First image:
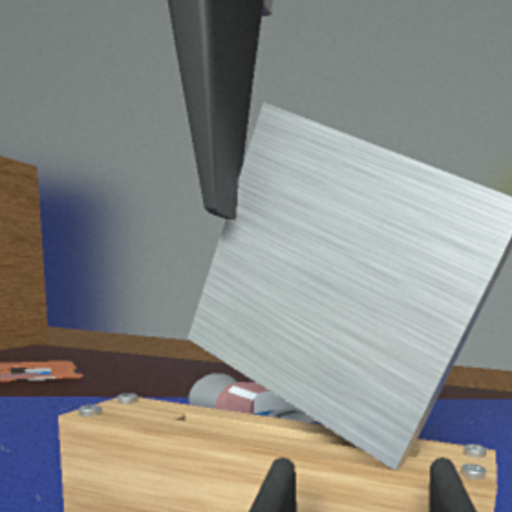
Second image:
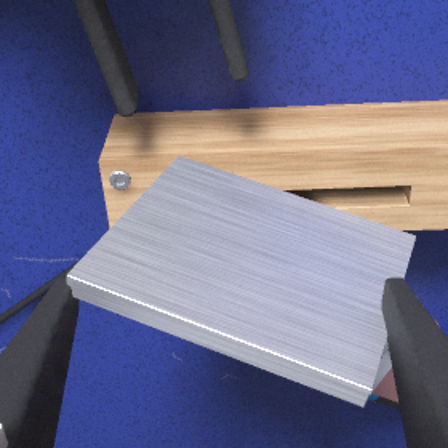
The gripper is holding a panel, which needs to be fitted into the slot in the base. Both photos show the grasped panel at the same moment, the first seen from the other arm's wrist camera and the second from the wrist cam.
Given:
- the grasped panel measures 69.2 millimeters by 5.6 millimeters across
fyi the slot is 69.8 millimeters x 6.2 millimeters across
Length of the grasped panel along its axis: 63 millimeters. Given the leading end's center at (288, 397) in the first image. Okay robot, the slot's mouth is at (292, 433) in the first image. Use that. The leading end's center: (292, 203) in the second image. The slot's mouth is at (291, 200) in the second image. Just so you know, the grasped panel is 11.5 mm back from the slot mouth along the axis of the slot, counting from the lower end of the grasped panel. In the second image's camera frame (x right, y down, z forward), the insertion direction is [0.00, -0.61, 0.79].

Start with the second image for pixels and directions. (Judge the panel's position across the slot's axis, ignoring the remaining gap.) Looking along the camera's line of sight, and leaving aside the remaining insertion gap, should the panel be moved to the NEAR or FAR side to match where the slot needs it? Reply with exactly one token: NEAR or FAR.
FAR
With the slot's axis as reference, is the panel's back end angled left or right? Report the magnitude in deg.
19.2° left
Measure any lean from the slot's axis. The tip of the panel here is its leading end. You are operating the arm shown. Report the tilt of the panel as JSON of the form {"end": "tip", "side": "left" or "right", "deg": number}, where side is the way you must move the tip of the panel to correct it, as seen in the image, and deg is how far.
{"end": "tip", "side": "left", "deg": 19.2}
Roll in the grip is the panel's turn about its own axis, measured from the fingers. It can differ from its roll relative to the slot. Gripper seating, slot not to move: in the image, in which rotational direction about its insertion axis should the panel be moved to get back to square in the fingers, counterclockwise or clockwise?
Counterclockwise
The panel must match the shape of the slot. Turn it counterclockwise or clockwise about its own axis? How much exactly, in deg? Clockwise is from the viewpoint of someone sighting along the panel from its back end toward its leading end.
13.0° counterclockwise
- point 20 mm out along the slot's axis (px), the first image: (295, 362)
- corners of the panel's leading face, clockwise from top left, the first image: (187, 338), (202, 338), (403, 465), (394, 471)
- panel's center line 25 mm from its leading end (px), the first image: (323, 309)
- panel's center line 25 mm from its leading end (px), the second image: (265, 248)
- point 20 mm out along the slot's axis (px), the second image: (295, 235)
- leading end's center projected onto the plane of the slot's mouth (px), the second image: (289, 183)
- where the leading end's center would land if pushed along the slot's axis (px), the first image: (286, 439)
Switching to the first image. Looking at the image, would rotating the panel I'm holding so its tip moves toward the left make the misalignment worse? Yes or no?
Yes
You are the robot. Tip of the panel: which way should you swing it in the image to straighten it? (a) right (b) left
a
